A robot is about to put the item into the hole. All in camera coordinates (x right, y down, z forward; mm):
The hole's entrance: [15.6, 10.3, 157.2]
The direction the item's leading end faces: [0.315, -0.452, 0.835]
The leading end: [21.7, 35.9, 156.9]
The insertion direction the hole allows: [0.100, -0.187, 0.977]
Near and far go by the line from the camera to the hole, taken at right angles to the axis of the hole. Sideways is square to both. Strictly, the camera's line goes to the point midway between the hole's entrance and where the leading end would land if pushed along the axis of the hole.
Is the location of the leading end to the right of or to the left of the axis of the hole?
Right
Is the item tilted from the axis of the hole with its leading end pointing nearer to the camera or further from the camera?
Nearer
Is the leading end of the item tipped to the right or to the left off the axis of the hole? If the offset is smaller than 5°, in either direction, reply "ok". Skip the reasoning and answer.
Right
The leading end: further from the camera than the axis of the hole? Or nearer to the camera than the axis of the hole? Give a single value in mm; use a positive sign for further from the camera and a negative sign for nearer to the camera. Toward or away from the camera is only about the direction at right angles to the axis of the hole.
25.5
